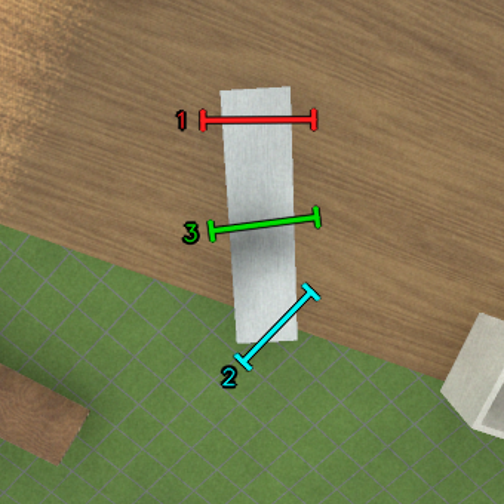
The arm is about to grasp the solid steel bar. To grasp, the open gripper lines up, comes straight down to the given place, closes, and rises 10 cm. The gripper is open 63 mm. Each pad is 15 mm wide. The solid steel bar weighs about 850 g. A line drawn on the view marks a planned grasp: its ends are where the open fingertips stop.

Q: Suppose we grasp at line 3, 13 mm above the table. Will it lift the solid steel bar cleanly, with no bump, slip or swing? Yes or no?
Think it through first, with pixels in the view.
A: Open fingertips: (211, 231) and (316, 217)
Way in: clear.
The fingers overlap it by 7 mm from their tips.
Width at the pads: 38 mm
Once gripped, the pads press on it head-on.
Weight: about 850 g
Center of mass: (261, 223), 1 mm horizontally from the middle of where it's gripped
The pads can hold that.
Answer: Yes
